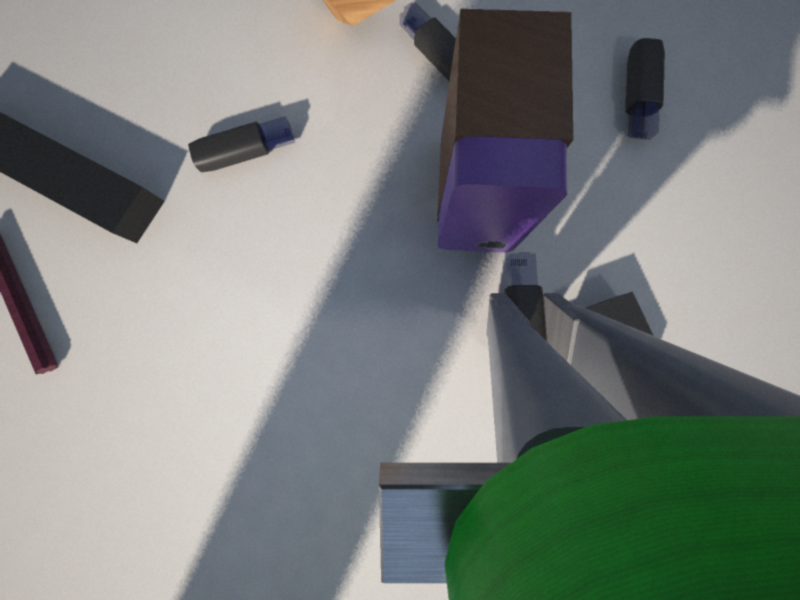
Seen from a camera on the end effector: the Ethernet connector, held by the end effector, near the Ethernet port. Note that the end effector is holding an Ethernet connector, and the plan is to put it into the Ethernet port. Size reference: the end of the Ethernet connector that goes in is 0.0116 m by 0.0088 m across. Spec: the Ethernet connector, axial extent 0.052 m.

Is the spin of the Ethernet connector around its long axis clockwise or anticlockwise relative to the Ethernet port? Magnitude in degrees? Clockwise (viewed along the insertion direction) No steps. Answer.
clockwise, 1°
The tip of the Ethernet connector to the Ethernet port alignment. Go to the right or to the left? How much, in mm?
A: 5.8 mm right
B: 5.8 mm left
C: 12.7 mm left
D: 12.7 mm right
C
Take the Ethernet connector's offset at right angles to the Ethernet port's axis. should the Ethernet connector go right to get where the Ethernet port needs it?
no
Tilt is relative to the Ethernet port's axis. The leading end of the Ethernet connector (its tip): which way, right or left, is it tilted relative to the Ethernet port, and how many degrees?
Left, 4°
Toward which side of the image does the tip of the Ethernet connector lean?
Left
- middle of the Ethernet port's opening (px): (492, 245)
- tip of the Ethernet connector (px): (520, 255)
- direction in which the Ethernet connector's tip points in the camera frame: [0.00, -0.98, 0.19]
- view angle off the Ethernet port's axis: 72°
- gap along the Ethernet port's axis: 4.8 mm
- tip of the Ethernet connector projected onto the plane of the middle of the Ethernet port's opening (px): (520, 245)
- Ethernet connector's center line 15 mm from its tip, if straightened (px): (520, 287)
